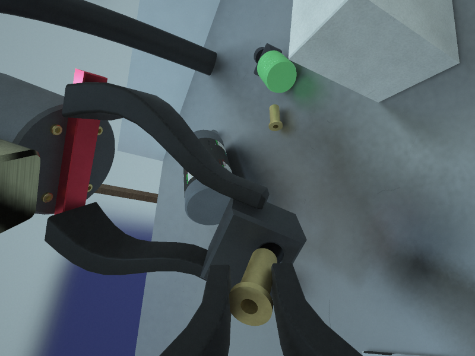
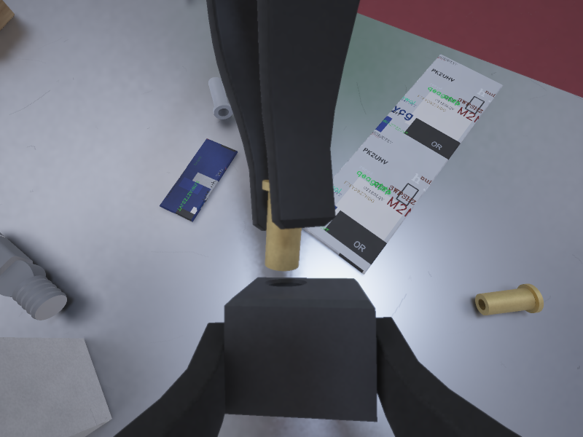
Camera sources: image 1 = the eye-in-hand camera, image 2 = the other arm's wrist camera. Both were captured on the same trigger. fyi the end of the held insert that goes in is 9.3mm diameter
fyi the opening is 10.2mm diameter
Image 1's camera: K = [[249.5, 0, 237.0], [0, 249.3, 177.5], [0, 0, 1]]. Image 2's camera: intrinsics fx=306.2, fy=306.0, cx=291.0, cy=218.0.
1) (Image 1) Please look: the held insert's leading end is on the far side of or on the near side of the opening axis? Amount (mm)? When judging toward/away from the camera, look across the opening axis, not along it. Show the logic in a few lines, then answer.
Image 1: leading end at [264, 259], opening at [270, 256]
Image 2: leading end at [281, 264], opening at [285, 282]
Let g be the gap along the axis, d the offset away from image 1's camera, and s the offset to the right in image 1
s ≈ -2.5 mm
In image 1 it looks 1.0 mm out along the axis: 0.55 g + 0.83 d + 0.02 s = 1.0
In image 2 it looks 4.8 mm out along the axis: 0.98 g + 0.08 d + 0.16 s = 4.8
Solving: g = 5.5 mm, d = -2.4 mm
Final answer: 2.4 mm to the near side
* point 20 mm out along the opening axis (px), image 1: [276, 294]
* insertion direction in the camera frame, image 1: [0.04, -0.27, 0.96]
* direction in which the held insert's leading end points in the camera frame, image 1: [0.28, -0.26, 0.92]
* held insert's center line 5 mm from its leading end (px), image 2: [283, 247]
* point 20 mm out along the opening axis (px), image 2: [285, 212]
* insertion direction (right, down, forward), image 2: [0.01, 1.00, -0.02]
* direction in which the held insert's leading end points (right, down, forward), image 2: [-0.06, 0.98, 0.20]
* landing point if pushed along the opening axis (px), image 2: [282, 284]
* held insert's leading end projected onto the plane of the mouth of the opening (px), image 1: [263, 251]
